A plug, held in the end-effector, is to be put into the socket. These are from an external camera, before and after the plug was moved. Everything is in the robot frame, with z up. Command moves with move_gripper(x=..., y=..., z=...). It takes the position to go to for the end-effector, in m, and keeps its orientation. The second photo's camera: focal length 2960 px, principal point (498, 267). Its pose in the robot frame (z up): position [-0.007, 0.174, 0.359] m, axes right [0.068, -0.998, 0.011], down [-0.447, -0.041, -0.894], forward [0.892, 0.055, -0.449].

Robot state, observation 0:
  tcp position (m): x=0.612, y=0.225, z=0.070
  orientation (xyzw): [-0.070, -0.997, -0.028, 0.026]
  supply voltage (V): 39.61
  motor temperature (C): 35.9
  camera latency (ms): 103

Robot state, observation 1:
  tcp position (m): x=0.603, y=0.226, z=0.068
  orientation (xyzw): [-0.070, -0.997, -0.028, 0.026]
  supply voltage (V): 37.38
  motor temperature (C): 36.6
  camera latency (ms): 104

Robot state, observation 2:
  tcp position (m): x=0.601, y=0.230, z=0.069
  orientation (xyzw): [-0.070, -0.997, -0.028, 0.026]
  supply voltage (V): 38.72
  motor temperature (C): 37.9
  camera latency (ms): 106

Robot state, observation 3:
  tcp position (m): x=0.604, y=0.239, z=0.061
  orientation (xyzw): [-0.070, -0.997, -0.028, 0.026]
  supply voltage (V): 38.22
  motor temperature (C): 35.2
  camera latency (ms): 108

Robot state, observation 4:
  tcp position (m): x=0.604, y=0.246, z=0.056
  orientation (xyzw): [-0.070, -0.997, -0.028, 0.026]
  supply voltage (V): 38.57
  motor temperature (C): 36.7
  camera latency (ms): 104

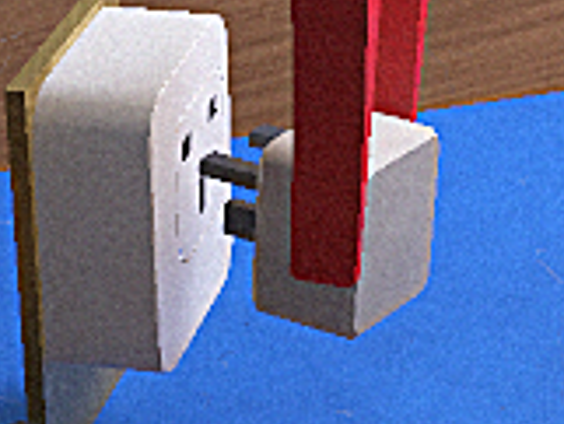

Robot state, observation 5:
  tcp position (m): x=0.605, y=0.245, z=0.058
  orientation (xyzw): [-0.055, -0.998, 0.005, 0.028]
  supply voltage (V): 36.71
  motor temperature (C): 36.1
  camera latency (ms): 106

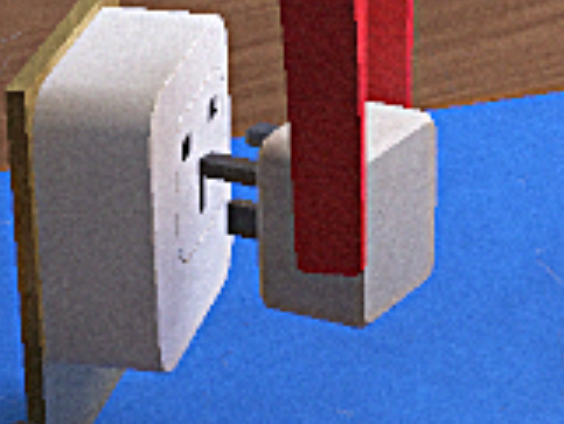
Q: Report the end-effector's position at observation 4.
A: x=0.604, y=0.246, z=0.056
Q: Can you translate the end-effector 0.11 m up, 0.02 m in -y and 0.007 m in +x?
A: move_gripper(x=0.612, y=0.225, z=0.168)
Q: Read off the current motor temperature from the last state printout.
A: 36.1 C
